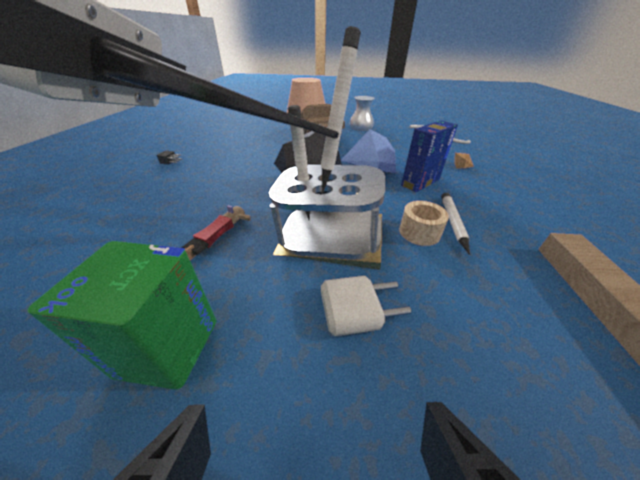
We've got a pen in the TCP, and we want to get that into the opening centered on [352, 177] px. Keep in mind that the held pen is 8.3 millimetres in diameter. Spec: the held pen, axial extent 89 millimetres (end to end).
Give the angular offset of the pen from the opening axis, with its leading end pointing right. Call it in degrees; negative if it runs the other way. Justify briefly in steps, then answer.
Leading end at (322, 193)
50 mm back along its center line: (337, 111)
If it were straight, that would be at (315, 111)
The difference has a component of 22.3 px right
At about 1.79 px/mm, that's 22.3 / 1.79 = 12.5 mm
Its back end leans asin(12.5 / 50) = 14° that way, so its leading end points left
Answer: -14

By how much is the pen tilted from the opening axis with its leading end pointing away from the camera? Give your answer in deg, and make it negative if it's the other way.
-14

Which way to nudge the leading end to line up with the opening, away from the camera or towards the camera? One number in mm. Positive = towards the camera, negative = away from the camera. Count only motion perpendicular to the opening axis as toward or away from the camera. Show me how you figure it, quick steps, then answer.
Leading end at (322, 193), opening at (352, 177)
Gap along the axis ≈ 0.2 mm
Pushed straight in, it lands at (322, 194)
Its miss has a component of 14.6 px towards the camera
Scale that way ≈ 0.67 px/mm
Offset = 14.6 / 0.67 = 21.8 mm
Answer: -21.8

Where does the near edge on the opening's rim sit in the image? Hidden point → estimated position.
(352, 182)

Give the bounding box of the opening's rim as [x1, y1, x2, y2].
[341, 173, 362, 182]

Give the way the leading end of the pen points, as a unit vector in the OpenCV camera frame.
[-0.18, 0.89, 0.41]

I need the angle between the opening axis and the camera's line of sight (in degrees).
64
